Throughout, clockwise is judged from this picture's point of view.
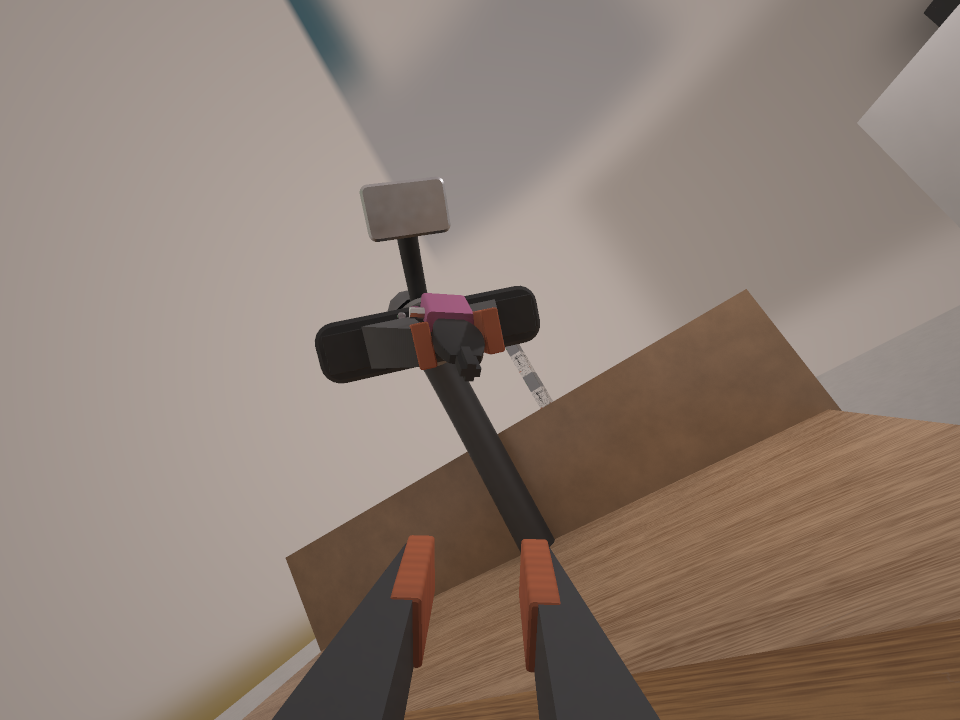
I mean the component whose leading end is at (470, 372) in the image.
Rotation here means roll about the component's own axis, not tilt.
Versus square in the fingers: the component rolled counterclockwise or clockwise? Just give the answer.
clockwise

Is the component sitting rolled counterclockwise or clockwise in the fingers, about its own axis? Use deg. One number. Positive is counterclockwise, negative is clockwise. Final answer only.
-15
